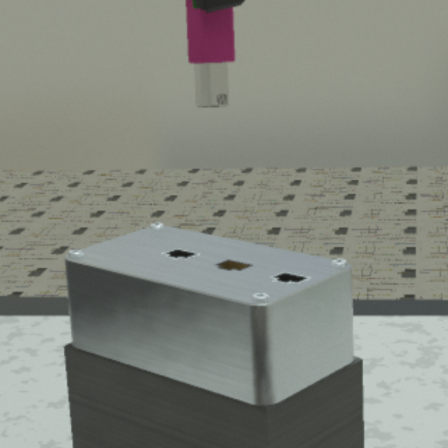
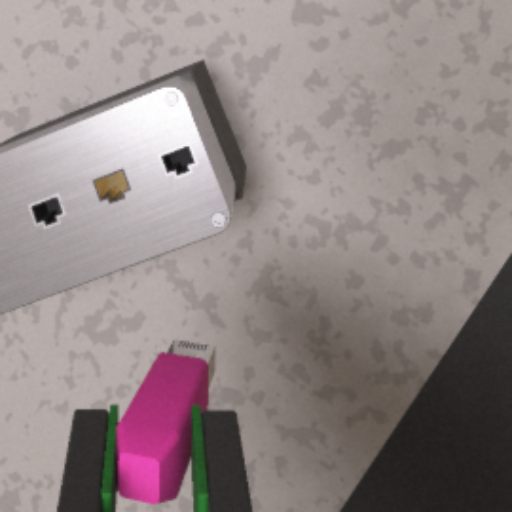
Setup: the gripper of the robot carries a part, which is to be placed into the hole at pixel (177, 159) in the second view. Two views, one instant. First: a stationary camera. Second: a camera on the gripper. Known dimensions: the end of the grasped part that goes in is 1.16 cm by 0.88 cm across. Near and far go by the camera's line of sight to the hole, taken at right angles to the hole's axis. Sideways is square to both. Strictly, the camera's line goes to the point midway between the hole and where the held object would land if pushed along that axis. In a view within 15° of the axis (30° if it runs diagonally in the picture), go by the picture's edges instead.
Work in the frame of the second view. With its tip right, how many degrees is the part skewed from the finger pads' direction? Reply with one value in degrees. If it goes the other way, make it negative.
+15
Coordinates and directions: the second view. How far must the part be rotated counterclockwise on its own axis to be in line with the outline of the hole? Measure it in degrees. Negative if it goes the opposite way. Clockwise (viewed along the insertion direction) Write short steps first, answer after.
Across its tip, its midline runs from (173, 352) to (215, 358)
Matched to the hole, that would run from (175, 361) to (213, 349)
So it's rolled about 23° clockwise
So: +23
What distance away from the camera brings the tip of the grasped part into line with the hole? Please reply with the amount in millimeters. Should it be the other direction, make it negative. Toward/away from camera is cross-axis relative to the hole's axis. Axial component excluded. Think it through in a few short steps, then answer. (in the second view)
The second view: tip at (194, 355), hole at (177, 159)
The first view: tip at (213, 106), hole at (290, 277)
Let g be the gap along the axis, d the offset away from the second view's camera, and s the offset to the right in the second view
s ≈ 25.6 mm
In the second view it looks 41.2 mm out along the axis: 0.26 g + 0.95 d - 0.18 s = 41.2
In the first view it looks 59.7 mm out along the axis: 0.95 g - 0.05 d - 0.31 s = 59.7
Solving: g = 72.7 mm, d = 28.3 mm
So: -28.3
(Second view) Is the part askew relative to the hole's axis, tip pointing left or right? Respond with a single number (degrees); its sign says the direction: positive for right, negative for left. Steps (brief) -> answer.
Tip at (194, 355)
50 mm back along its center line: (143, 467)
If it were straight, that would be at (167, 487)
The difference has a component of 29.1 px left
At about 5.19 px/mm, that's 29.1 / 5.19 = 5.6 mm
Its back end leans asin(5.6 / 50) = 6° that way, so its tip points right
So: +6
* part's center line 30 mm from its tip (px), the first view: (209, 18)
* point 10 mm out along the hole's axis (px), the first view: (289, 252)
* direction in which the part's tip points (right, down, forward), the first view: [0.04, 0.99, 0.14]
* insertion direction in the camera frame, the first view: [0.05, 0.97, 0.25]
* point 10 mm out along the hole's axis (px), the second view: (174, 165)
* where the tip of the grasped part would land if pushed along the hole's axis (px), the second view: (214, 256)
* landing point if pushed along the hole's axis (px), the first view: (223, 305)
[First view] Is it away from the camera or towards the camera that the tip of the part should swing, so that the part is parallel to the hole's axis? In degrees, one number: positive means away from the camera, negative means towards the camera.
+7
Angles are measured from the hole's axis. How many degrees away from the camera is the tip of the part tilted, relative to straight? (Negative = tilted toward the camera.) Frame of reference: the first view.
-7°
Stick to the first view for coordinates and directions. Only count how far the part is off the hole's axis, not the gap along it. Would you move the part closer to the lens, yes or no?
No
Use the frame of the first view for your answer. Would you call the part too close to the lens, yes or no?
Yes
